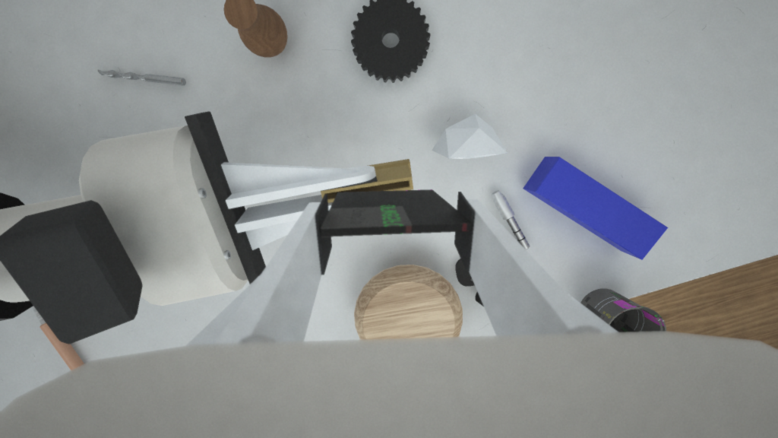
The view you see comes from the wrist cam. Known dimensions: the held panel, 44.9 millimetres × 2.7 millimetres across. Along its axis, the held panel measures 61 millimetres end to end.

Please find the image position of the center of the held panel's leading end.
[385, 193]

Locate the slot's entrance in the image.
[367, 190]

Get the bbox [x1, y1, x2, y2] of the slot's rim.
[324, 180, 409, 199]

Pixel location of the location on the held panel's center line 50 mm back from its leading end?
[394, 220]

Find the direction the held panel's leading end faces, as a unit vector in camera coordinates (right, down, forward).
[-0.07, -0.25, 0.97]

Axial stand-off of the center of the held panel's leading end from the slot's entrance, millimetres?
20 mm

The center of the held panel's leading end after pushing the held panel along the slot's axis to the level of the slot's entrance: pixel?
[384, 181]

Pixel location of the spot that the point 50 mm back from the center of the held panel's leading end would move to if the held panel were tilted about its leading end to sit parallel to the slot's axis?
[388, 242]

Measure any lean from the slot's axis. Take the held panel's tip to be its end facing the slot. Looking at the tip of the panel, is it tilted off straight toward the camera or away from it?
Away

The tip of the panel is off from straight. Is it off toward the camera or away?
away

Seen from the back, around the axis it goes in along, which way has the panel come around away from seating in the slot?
Clockwise

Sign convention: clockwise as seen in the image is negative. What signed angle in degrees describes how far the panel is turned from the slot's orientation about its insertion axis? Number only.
-8

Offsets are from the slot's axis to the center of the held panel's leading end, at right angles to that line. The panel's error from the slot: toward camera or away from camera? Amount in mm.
Toward camera, 5 mm.

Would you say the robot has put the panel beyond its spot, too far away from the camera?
No

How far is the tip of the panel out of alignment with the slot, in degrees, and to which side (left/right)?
2 degrees, left

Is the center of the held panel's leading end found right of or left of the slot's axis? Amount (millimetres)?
right, 9 mm

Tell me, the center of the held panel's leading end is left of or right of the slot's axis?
right
